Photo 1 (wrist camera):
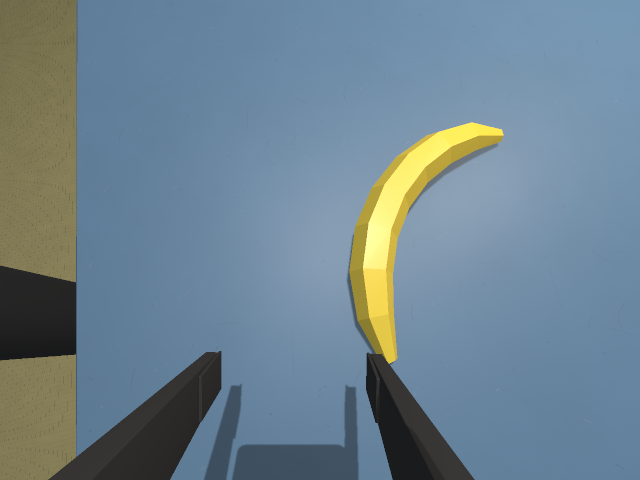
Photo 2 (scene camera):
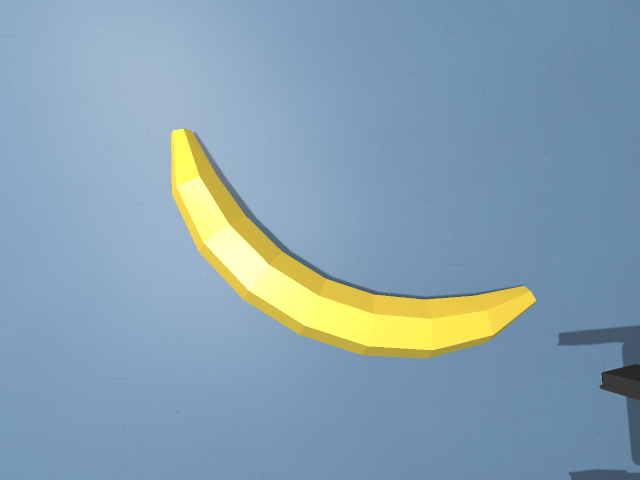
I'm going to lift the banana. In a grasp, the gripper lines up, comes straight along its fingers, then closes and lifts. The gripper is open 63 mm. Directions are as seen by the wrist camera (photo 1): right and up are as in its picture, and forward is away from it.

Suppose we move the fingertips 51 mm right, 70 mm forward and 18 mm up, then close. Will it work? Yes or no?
Yes

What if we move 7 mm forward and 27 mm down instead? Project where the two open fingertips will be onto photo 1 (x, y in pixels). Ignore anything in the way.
(226, 421) and (363, 423)

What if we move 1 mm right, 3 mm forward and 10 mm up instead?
(225, 344) and (367, 345)

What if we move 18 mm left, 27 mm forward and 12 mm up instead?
(202, 325) and (323, 326)

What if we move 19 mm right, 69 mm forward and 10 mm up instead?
(284, 311) and (379, 312)

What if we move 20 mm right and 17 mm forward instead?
(272, 354) and (400, 356)

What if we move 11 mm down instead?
(221, 394) and (366, 395)
